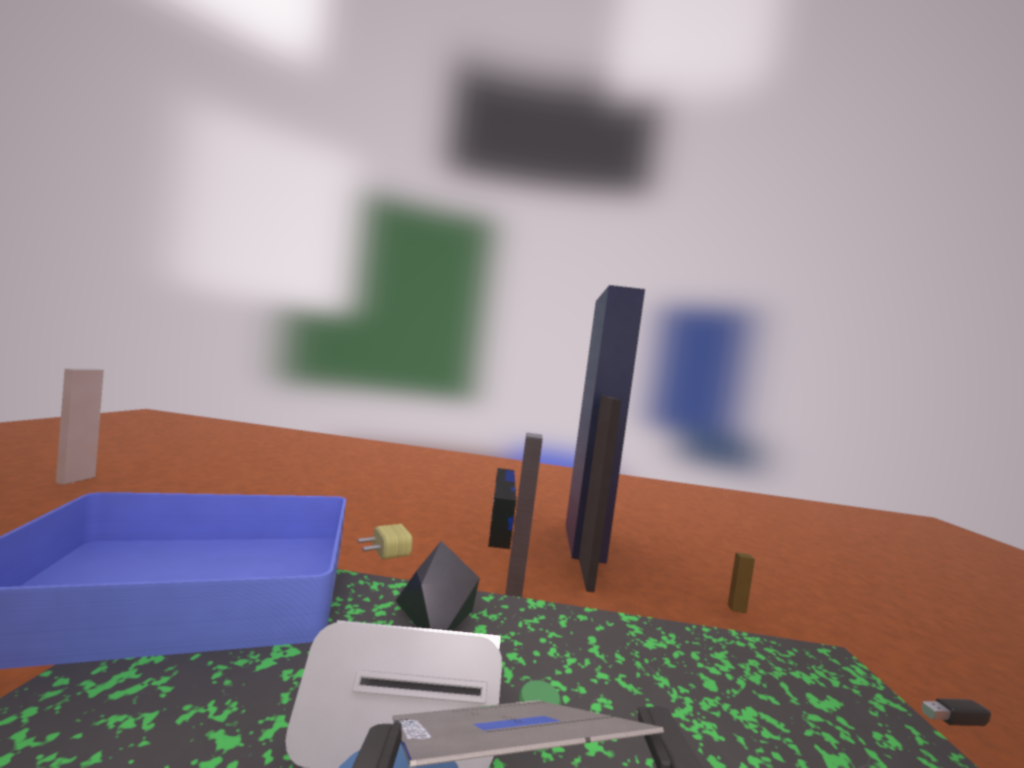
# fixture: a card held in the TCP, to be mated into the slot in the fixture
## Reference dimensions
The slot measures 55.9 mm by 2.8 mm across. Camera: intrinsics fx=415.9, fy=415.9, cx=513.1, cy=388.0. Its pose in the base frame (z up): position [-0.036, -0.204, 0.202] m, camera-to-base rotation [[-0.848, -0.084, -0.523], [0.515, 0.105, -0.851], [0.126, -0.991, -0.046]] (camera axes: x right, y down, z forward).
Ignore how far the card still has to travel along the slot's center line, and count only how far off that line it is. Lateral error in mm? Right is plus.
21.7 mm
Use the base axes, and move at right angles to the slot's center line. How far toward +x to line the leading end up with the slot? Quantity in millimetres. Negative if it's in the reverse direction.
18.9
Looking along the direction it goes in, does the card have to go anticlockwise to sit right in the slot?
No
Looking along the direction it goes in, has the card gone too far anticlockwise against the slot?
Yes
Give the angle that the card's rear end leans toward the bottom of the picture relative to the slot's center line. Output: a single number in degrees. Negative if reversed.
-3
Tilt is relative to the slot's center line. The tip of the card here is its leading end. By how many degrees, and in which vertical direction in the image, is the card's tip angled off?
3° down
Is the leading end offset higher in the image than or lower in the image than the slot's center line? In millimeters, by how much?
2.6 mm lower
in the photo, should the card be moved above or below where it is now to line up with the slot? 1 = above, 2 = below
1
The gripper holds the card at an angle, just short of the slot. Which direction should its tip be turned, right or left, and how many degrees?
Right, 10 degrees
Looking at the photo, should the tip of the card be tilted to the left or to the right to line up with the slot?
To the right.
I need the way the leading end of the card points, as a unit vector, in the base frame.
[-0.23, -0.77, -0.60]
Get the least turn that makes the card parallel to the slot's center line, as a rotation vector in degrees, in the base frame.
[-1, 6, -8]
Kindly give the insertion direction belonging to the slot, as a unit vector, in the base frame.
[-0.40, -0.73, -0.55]
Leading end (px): (468,709)
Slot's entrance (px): (420,687)
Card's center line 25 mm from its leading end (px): (483,715)
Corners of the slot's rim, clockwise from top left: (360,677), (481,688), (480,696), (359,685)
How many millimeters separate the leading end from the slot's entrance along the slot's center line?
Hard to tell from nearly end-on: about 39 to 64 mm. A side view would settle it.
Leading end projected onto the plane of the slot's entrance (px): (467,693)
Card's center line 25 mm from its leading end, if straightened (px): (469,721)
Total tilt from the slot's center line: 10°
